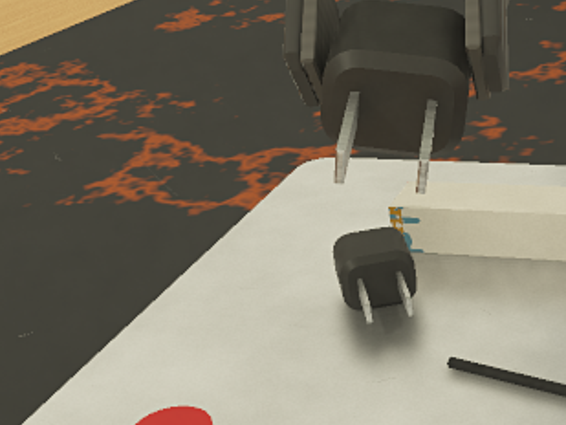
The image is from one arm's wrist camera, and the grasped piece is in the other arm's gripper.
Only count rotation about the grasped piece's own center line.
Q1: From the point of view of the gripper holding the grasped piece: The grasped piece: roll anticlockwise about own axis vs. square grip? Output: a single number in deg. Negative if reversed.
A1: 12.2
